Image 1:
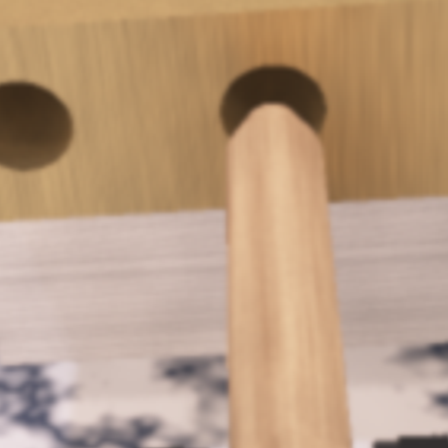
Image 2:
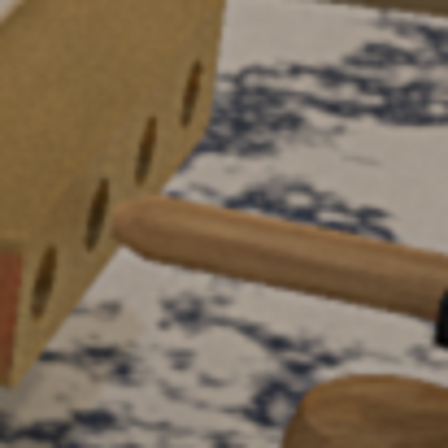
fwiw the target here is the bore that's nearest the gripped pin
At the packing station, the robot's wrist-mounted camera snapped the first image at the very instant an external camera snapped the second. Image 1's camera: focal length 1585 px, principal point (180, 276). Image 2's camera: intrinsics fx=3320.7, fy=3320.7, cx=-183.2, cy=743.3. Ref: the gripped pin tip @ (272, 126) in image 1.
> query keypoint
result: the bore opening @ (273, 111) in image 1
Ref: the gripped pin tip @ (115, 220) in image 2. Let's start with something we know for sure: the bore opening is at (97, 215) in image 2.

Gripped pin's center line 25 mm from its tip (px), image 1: (279, 248)
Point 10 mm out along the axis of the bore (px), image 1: (275, 155)
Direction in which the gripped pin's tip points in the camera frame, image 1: [0.02, -0.61, 0.79]
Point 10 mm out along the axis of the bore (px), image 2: (152, 226)
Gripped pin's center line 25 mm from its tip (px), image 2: (254, 249)
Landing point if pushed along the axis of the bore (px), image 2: (96, 216)
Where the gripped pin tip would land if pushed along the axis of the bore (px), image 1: (271, 112)
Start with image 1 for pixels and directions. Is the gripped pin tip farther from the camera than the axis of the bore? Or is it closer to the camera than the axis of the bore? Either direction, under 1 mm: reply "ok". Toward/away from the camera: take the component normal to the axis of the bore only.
ok
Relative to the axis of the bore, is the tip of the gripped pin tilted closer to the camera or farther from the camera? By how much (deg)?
0 degrees
